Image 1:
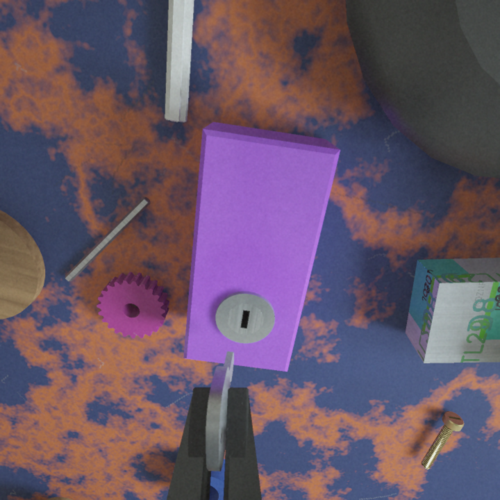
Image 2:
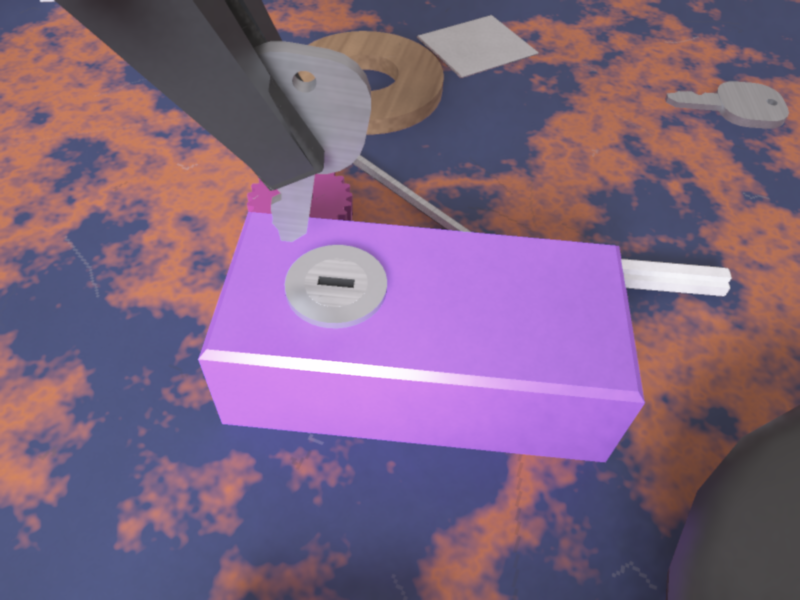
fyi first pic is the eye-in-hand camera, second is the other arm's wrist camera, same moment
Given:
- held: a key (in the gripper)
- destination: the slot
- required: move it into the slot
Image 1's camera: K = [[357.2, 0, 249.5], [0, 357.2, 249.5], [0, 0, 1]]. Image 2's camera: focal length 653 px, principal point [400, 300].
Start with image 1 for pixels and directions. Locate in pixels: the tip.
[230, 356]
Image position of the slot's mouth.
[245, 319]
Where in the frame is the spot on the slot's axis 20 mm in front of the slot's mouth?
[242, 355]
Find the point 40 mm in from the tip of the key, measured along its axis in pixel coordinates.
[214, 440]
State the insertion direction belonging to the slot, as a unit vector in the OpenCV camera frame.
[0.02, -0.40, 0.91]
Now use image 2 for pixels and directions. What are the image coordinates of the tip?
[286, 237]
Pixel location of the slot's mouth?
[336, 282]
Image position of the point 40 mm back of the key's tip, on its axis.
[306, 65]
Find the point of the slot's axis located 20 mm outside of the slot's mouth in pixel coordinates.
[332, 215]
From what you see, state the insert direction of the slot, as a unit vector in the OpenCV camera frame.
[-0.04, 0.62, 0.78]
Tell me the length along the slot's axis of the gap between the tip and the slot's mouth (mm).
9.0 mm
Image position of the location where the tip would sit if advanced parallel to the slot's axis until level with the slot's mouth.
[290, 266]
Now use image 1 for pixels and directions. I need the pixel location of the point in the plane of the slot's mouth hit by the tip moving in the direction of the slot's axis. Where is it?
[232, 340]
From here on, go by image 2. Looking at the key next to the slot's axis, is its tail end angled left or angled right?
right
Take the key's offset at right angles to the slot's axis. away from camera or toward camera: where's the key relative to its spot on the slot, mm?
away from camera, 5.9 mm
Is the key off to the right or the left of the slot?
It's off to the left.
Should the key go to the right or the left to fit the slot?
It should go to the right.
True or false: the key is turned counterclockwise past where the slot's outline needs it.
True
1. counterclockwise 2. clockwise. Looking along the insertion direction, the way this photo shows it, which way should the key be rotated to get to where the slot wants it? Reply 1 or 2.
2
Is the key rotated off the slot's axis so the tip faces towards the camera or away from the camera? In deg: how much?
towards, 0.7°
